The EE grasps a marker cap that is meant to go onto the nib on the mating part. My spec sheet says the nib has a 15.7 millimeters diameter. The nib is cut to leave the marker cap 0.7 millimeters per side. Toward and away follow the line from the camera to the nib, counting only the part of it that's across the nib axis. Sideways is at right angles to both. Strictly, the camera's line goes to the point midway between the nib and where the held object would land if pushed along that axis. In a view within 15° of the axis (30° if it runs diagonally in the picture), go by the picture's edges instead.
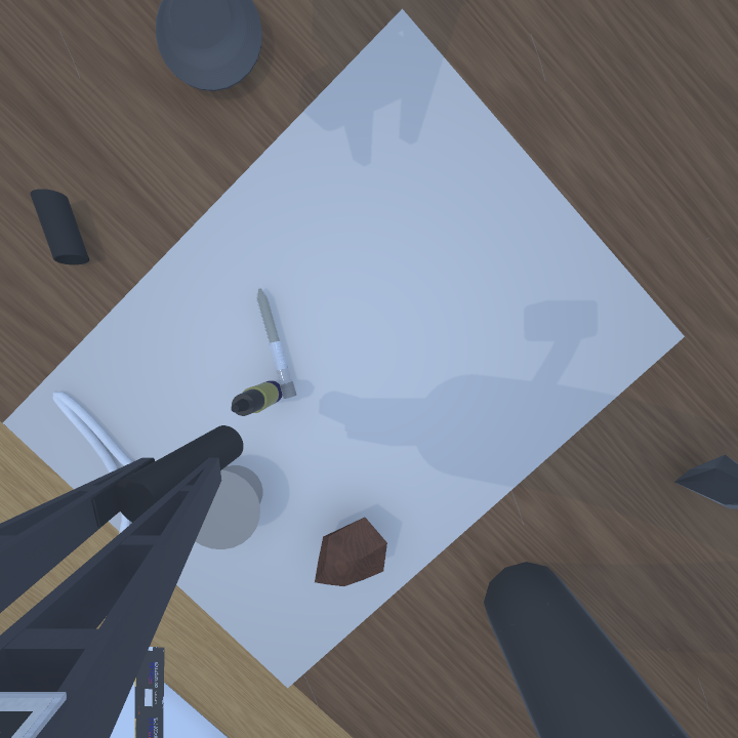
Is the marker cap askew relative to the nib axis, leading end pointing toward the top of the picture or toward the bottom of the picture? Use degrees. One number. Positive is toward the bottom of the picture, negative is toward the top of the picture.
-1

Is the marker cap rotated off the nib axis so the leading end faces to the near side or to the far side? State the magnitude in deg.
15° to the near side

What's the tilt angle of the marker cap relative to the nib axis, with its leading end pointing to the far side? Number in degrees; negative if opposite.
-15

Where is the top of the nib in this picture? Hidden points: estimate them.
(234, 408)

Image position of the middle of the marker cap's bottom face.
(227, 442)

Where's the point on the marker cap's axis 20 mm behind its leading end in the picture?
(196, 462)

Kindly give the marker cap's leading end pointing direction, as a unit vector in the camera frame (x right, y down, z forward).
[0.22, -0.21, 0.95]

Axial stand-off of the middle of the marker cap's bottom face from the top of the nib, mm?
21 mm

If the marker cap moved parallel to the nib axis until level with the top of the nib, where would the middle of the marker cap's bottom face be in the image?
(245, 430)
